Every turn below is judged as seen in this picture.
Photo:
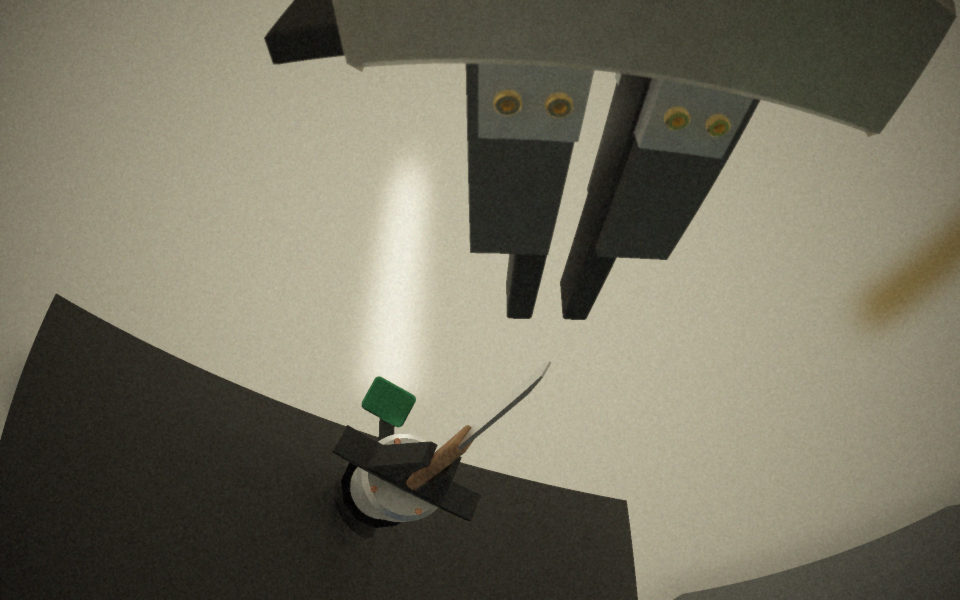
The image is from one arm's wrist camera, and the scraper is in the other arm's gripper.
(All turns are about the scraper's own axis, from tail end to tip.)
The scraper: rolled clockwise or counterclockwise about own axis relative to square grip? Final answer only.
clockwise
